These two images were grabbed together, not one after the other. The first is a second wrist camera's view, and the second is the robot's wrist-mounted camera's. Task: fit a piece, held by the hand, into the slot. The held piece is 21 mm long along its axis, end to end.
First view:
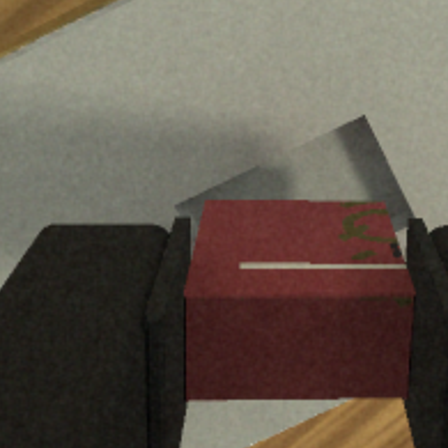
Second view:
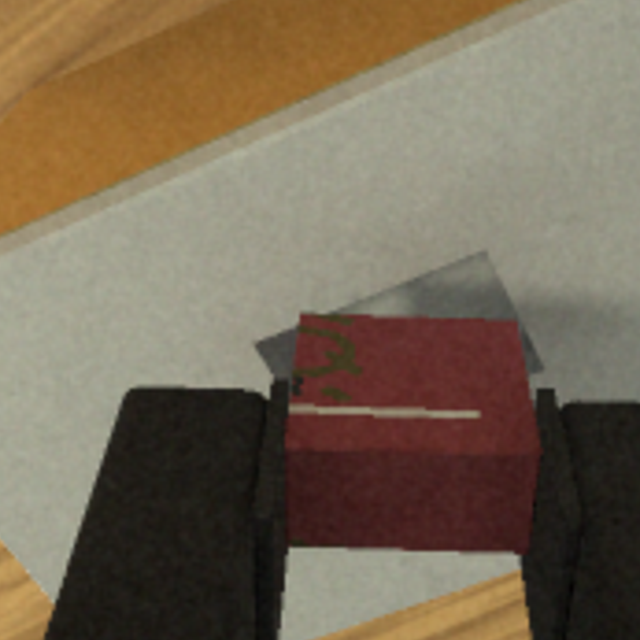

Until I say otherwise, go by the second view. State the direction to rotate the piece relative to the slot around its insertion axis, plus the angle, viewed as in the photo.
counterclockwise, 27.6°

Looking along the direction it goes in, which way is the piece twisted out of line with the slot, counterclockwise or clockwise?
It's twisted 27.6° clockwise out of line.
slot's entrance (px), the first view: (297, 214)
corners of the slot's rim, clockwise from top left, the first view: (174, 205), (364, 114), (417, 222), (233, 308)
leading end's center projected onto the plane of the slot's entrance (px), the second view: (404, 341)
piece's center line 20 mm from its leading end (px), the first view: (298, 340)
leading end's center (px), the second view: (405, 361)
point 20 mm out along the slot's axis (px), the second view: (402, 481)
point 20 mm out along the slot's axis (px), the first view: (302, 300)
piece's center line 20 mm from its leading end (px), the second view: (409, 492)
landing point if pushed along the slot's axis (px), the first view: (293, 228)
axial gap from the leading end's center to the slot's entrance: 4 mm
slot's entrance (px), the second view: (399, 356)
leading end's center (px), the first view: (294, 242)
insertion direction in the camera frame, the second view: [0.01, -0.46, 0.89]

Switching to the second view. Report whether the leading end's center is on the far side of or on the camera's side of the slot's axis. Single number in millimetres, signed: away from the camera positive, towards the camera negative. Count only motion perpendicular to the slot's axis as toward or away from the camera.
-2

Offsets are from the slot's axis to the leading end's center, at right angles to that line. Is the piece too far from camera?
No
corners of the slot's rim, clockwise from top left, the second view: (252, 343), (485, 249), (545, 369), (322, 454)
